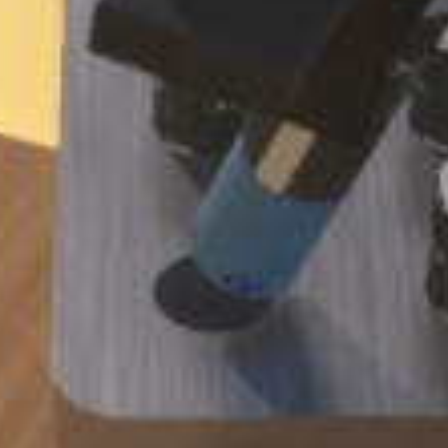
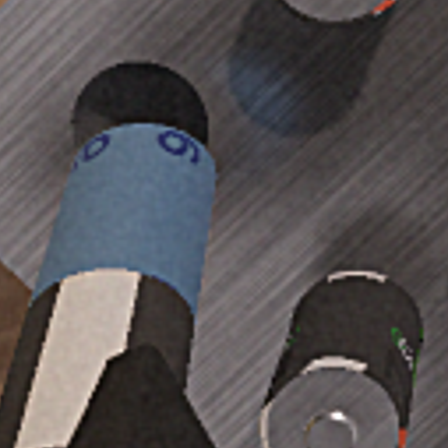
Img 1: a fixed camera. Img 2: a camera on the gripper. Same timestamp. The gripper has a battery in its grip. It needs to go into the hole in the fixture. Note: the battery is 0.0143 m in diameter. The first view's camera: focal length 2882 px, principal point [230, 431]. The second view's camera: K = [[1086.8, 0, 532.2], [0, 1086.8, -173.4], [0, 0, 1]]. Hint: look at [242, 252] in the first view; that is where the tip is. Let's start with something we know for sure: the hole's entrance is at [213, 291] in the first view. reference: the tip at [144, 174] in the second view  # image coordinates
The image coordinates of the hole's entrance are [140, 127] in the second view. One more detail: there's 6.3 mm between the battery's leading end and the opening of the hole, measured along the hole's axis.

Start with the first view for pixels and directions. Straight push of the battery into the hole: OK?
No. Tilt the battery's rear end 20 degrees left and 8 degrees farther from the camera, pivoting on its tip. Shift the battery 3.6 mm left. Then slide it straight in.

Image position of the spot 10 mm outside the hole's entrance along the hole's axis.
[213, 229]

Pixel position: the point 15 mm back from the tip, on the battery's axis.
[288, 174]

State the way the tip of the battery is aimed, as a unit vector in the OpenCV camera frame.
[-0.35, 0.56, 0.75]

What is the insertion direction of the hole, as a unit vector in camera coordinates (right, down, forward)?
[0.00, 0.71, 0.71]

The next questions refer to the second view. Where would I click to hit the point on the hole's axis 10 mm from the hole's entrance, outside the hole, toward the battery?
[105, 166]

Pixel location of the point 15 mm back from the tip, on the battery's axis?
[117, 295]

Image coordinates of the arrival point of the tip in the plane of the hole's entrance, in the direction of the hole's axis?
[164, 149]

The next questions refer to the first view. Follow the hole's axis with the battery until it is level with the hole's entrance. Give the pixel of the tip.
[242, 291]

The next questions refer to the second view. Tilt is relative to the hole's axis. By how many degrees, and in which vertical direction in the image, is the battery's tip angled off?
20° up

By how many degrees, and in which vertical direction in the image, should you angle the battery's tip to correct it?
20° down

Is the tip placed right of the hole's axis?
yes

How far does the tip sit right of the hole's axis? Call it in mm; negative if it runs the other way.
2.5
